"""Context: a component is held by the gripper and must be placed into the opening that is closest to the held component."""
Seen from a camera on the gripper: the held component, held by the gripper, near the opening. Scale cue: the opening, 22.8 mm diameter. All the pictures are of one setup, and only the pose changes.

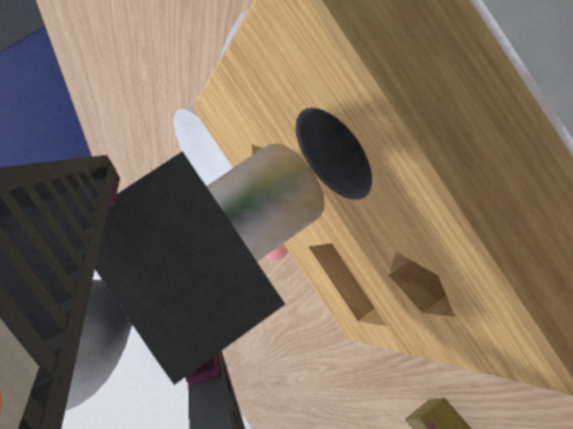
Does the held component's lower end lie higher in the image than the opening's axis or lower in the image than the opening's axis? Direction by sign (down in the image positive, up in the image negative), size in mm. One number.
0.0

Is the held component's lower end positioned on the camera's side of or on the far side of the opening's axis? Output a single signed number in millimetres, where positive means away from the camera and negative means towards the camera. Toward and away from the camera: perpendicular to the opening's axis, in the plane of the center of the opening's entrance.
0.0

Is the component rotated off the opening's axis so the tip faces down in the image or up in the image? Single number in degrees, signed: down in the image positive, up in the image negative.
0
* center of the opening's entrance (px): (331, 155)

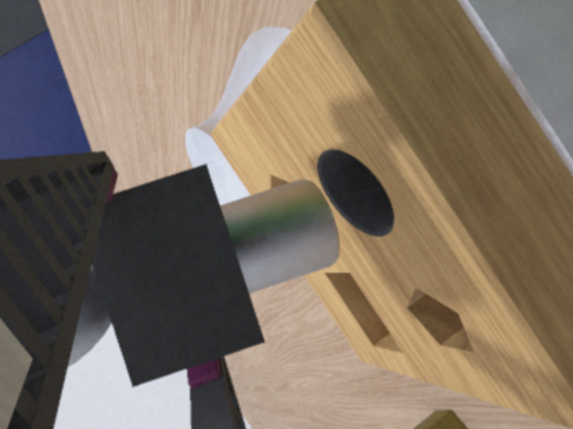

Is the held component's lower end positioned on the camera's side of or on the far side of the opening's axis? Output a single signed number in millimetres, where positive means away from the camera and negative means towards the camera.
-6.8

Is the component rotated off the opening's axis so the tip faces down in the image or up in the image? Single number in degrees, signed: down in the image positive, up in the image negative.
17
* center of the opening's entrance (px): (353, 193)

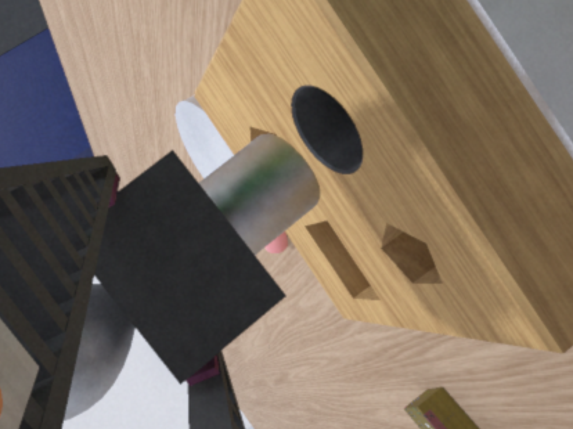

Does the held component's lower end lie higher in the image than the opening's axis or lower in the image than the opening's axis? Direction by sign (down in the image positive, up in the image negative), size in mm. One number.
2.6

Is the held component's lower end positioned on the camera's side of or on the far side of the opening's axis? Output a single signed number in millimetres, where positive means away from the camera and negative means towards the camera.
-6.1

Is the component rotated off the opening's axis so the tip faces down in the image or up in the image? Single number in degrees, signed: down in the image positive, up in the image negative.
-4
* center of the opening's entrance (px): (324, 131)

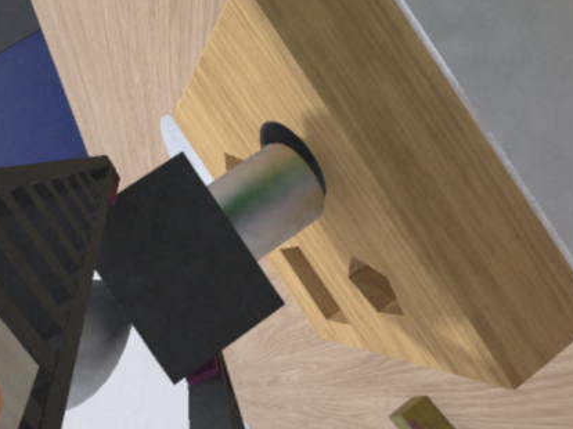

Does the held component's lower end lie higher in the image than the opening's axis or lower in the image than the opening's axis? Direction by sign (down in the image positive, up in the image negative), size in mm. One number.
3.5

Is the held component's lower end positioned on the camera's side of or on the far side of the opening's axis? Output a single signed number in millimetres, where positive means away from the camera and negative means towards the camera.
-9.0

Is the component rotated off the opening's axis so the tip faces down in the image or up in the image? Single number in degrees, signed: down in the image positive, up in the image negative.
0
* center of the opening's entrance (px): (291, 164)

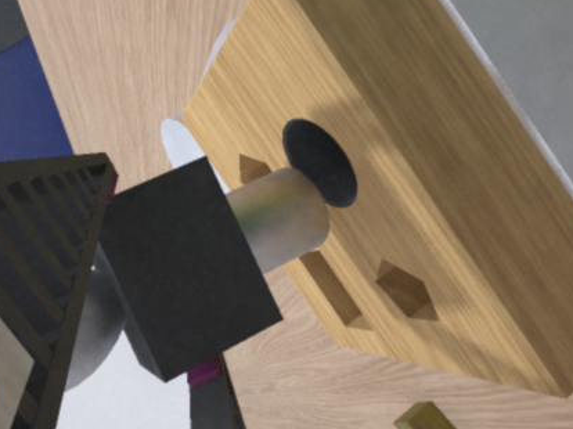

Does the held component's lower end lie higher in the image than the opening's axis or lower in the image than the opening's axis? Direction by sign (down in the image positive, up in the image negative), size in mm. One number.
5.8

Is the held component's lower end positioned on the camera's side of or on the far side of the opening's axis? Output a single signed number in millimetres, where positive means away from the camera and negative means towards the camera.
1.5

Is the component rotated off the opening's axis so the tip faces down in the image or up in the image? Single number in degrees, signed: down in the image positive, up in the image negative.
9
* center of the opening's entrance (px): (317, 164)

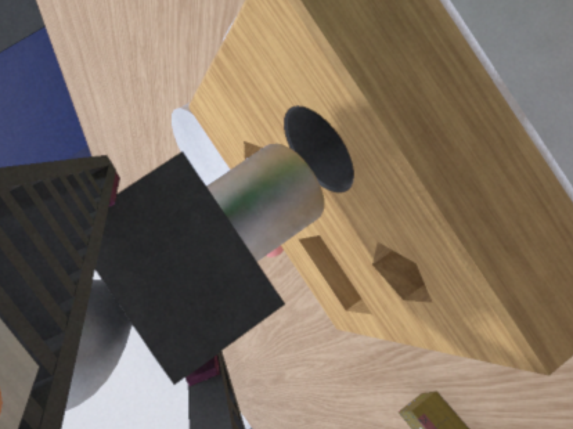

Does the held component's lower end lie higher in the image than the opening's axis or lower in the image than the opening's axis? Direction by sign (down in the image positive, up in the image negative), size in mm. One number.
2.8

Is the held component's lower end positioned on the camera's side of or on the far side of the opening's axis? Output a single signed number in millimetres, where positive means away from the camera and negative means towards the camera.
-6.8

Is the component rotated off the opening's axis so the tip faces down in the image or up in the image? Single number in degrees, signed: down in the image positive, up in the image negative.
0
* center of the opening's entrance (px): (316, 150)

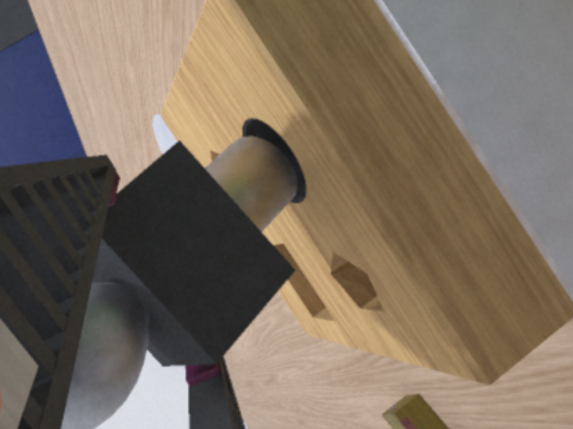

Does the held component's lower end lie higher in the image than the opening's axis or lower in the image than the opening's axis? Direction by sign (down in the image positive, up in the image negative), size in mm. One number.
0.4

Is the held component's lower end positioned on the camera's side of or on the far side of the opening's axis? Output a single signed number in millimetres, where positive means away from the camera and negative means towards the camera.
0.0

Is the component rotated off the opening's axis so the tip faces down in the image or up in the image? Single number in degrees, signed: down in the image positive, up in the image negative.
-9
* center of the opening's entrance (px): (272, 161)

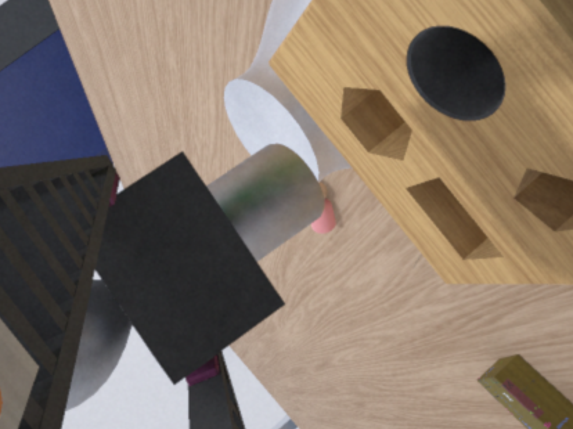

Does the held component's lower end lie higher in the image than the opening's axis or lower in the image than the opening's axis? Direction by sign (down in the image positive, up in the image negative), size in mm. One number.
-4.3

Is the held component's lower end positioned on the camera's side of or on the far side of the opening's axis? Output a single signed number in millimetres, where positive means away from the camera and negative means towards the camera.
5.5

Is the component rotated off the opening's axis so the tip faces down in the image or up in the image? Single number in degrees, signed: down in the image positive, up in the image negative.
5
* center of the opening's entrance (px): (452, 75)
